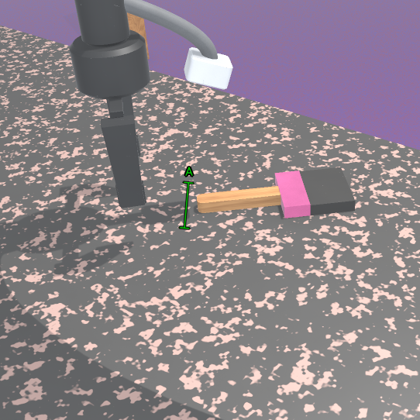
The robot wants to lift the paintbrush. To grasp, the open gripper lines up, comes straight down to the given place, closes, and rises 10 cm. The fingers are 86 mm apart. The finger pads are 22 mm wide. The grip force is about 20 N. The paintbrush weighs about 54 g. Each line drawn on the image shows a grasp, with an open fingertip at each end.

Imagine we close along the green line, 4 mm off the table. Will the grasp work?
No.
